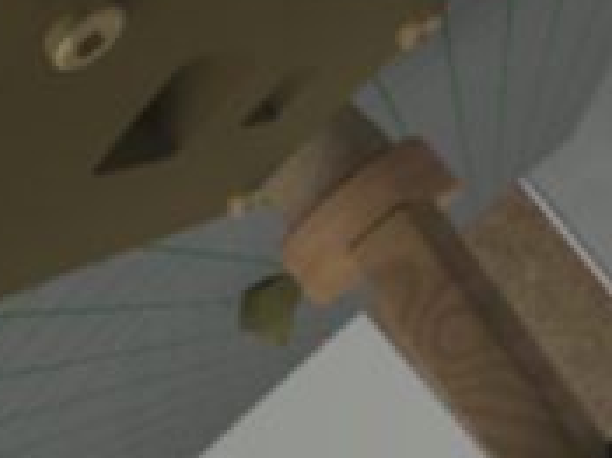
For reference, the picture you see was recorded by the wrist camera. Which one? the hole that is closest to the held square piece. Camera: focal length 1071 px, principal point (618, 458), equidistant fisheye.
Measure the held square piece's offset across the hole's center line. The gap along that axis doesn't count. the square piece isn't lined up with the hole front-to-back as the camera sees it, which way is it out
forward, toward the camera

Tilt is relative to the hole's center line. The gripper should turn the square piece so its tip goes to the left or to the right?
So the tip goes to the left.

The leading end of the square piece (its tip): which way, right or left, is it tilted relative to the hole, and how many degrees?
Right, 4°

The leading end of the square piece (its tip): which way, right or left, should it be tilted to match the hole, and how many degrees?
Left, 4°
